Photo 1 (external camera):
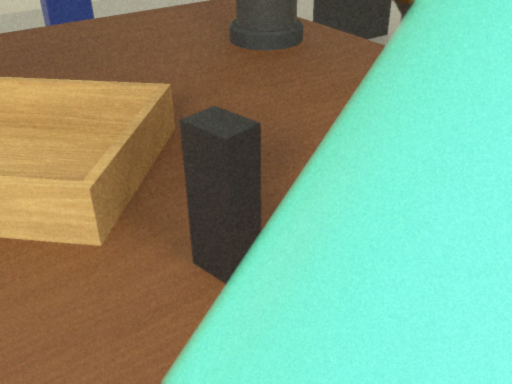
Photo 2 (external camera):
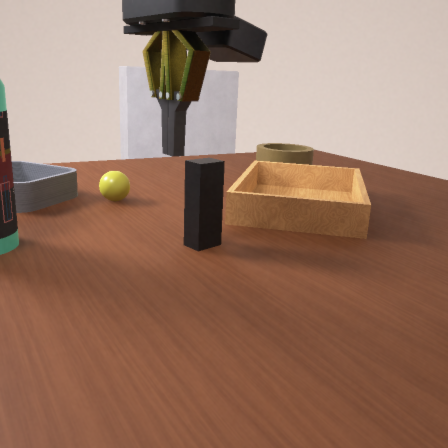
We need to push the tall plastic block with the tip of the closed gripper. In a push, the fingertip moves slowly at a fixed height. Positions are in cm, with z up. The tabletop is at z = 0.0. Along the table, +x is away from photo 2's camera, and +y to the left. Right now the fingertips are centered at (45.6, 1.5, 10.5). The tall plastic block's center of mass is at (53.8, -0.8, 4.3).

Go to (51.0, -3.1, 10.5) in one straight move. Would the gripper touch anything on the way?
No
